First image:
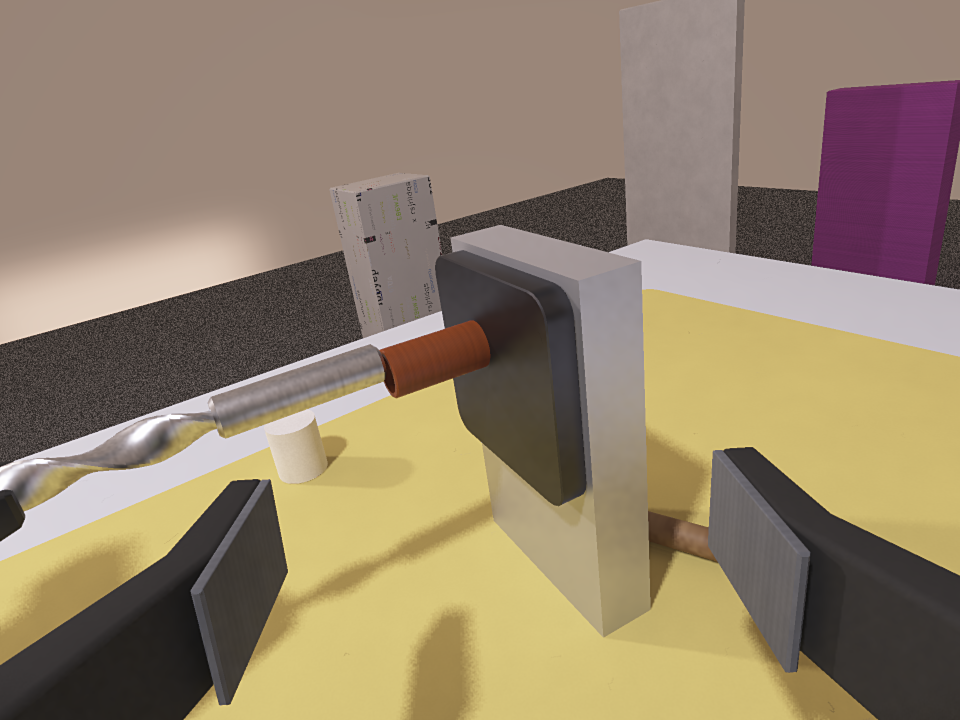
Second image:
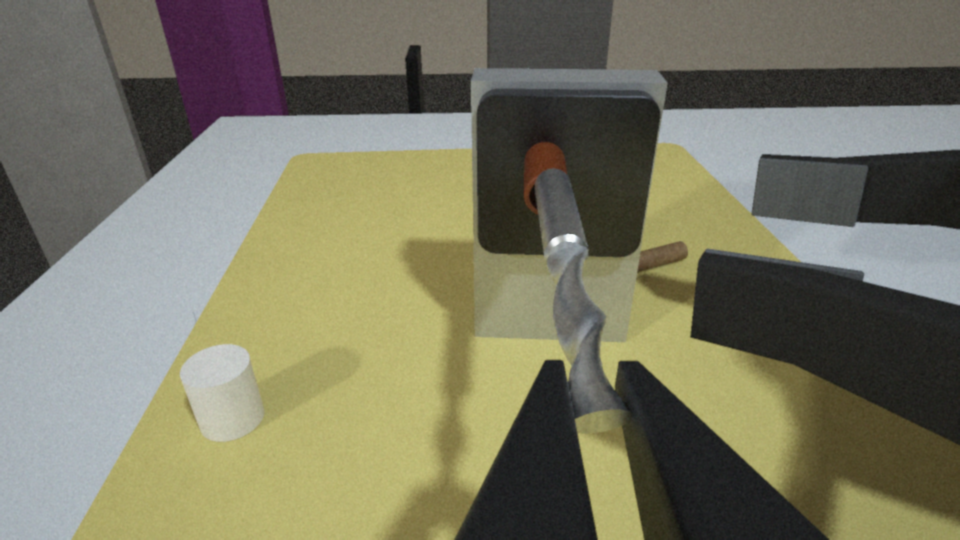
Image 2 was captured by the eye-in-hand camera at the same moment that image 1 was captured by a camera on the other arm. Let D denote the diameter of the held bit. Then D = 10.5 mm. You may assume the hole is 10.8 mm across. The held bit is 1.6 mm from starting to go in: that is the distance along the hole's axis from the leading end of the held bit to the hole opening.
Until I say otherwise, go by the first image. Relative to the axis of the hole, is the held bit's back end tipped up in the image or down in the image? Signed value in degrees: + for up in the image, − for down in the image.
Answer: -1.0

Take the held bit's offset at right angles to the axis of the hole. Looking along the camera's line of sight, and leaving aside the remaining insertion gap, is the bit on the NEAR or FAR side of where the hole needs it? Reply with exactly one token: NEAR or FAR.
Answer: NEAR

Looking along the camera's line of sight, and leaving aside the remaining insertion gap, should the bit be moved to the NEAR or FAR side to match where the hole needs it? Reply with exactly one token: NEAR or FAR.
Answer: FAR

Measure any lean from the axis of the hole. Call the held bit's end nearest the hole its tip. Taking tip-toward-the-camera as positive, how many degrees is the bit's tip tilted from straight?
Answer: -2.4 degrees

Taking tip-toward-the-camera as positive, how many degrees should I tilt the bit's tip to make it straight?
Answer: 2.4 degrees

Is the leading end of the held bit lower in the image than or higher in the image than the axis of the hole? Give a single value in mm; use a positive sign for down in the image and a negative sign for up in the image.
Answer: -3.7

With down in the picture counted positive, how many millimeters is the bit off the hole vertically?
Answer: -3.7 mm

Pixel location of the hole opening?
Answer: [386, 374]

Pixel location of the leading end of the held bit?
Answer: [379, 361]

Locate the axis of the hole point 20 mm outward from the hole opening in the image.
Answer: [314, 398]

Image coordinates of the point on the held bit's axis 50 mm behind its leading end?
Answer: [179, 431]

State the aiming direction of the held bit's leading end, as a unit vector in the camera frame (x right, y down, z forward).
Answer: [0.86, -0.31, 0.41]

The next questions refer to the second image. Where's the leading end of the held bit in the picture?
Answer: [552, 183]

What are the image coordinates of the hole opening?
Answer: [546, 195]

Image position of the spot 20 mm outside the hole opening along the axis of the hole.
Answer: [548, 226]

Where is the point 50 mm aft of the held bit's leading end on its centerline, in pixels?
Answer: [570, 273]

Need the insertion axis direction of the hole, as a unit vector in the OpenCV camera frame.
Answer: [0.06, -0.53, 0.85]

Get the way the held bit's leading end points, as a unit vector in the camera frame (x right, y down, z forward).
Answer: [0.02, -0.53, 0.85]

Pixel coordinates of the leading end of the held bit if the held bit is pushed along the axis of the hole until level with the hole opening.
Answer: [552, 181]

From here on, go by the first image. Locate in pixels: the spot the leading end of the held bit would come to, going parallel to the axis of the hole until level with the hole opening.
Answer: [385, 360]
